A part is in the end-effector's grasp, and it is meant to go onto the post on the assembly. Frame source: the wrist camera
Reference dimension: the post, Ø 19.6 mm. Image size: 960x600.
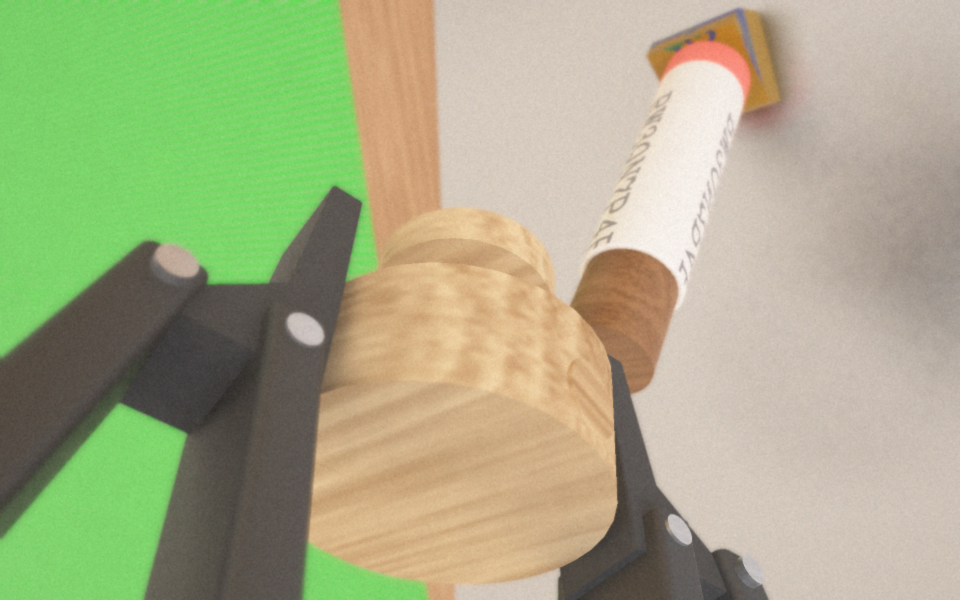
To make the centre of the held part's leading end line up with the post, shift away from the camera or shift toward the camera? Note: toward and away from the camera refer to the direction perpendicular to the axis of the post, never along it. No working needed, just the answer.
Away
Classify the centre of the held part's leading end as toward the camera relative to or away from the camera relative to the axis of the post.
Toward
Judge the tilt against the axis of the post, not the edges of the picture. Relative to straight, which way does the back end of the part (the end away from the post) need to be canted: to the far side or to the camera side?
Far side
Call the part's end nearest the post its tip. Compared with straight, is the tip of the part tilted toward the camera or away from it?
The tip is tilted 8° away from the camera.
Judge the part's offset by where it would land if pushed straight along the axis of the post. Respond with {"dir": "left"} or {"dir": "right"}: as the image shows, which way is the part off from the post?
{"dir": "left"}
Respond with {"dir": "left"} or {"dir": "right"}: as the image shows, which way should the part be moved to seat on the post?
{"dir": "right"}
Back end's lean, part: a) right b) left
a
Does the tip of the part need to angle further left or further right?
Further right
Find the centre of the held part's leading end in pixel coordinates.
[466, 276]
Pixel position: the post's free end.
[602, 361]
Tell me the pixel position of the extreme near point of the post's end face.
[620, 332]
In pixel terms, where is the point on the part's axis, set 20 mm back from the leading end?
[454, 362]
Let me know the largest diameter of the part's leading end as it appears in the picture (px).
175
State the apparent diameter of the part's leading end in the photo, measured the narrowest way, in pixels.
129
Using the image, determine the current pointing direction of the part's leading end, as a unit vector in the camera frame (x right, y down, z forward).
[0.08, -0.69, 0.72]
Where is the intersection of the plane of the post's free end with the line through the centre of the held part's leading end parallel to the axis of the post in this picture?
[478, 255]
